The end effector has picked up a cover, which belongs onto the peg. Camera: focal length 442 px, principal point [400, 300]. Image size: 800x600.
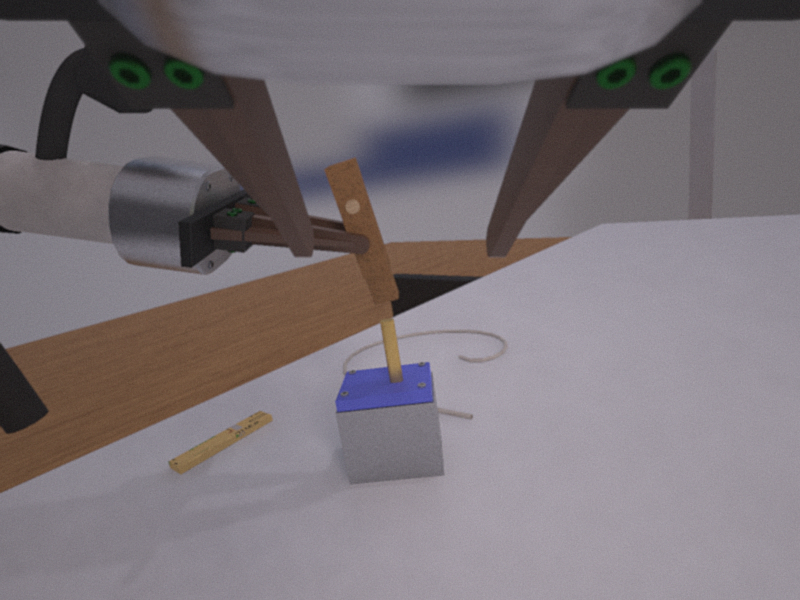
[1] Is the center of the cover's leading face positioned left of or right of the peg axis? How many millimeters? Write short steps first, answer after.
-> Leading end at [387, 298], peg at [386, 320]
Gap along the axis ≈ 13.8 mm
Pushed straight on, it lands at [390, 319]
Its miss has a component of 3.5 px right
Scale that way ≈ 1.57 px/mm
Offset = 3.5 / 1.57 = 2.2 mm
Final answer: 2.2 mm right
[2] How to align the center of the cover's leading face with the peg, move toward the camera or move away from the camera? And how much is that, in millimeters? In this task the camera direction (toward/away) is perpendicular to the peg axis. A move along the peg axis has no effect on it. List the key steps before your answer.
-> Leading end at [387, 298], peg at [386, 320]
Gap along the axis ≈ 13.8 mm
Pushed straight on, it lands at [390, 319]
Its miss has a component of 0.6 px away from the camera
Scale that way ≈ 0.45 px/mm
Offset = 0.6 / 0.45 = 1.3 mm
Final answer: 1.3 mm toward
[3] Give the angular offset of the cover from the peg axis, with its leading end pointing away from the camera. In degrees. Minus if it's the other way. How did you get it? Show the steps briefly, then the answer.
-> If it were straight, the cover would be seen about 76° from end-on
It's seen about 69° from end-on
Its back end leans 76 - 69 = 7° toward the camera, so its leading end points away from the camera
Final answer: 7
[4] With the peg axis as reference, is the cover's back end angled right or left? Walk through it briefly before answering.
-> Leading end at [387, 298]
50 mm back along its center line: [361, 223]
If it were straight, that would be at [374, 219]
The difference has a component of 13.7 px left
At about 1.68 px/mm, that's 13.7 / 1.68 = 8.2 mm
Its back end leans asin(8.2 / 50) = 9° that way, so its leading end points right
Final answer: Left
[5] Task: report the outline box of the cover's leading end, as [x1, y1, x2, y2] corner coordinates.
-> [374, 291, 398, 305]
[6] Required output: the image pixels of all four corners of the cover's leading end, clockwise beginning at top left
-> [376, 297], [398, 291], [398, 299], [374, 305]
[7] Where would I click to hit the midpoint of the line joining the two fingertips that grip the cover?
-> [370, 240]
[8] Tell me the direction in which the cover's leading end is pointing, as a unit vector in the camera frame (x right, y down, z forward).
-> [0.29, 0.88, 0.38]
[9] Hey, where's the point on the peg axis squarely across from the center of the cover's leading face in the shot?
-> [383, 299]
